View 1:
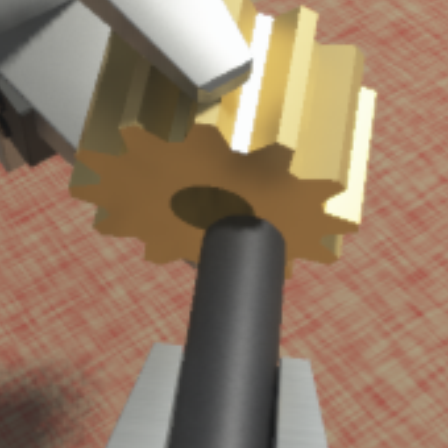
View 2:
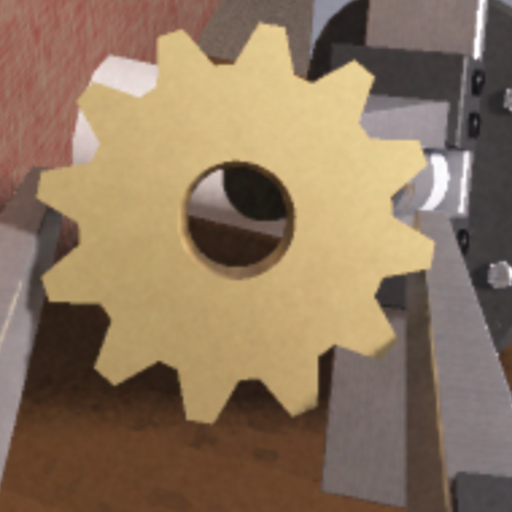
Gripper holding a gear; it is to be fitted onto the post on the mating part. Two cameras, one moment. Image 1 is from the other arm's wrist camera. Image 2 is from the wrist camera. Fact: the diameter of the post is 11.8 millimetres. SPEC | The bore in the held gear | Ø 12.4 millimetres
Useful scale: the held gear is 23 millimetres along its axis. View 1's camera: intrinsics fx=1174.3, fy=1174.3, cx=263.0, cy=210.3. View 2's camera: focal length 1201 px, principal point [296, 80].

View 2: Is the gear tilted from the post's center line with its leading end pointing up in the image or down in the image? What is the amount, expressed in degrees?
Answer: 0°
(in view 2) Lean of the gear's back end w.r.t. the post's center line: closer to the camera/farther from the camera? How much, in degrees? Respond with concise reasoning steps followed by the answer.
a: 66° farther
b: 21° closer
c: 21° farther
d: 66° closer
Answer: If it were straight, the gear would be seen about 22° from end-on
It's seen about 1° from end-on
Its back end leans 22 - 1 = 21° closer to the camera, so its leading end points farther from the camera
Final answer: b
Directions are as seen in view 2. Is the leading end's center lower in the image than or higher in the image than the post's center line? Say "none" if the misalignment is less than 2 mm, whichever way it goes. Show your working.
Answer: Leading end at [237, 216], post at [263, 176]
Gap along the axis ≈ 7.8 mm
Pushed straight on, it lands at [259, 215]
Its miss has a component of 38.7 px down in the image
Scale that way ≈ 7.7 px/mm
Offset = 38.7 / 7.7 = 5.0 mm
Final answer: lower
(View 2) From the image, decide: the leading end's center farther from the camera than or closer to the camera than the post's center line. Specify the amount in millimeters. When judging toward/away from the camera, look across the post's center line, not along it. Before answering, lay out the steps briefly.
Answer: View 2: leading end at [237, 216], post at [263, 176]
View 1: leading end at [212, 209], post at [243, 248]
Let g be the gap along the axis, d the offset away from view 2's camera, and s the offset downward in view 2
s ≈ 5.0 mm
In view 2 it looks 3.3 mm out along the axis: 0.35 g + 0.94 d - 0.04 s = 3.3
In view 1 it looks 4.9 mm out along the axis: 0.63 g - 0.77 d + 0.12 s = 4.9
Solving: g = 7.8 mm, d = 0.8 mm
Final answer: farther, 0.8 mm
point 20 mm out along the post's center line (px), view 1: [253, 165]
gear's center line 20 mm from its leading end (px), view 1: [234, 99]
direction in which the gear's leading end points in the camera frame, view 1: [-0.15, 0.84, -0.52]
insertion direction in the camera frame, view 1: [-0.06, 0.60, -0.79]
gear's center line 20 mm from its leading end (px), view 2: [236, 219]
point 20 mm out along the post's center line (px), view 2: [202, 176]
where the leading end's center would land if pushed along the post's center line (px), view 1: [207, 244]
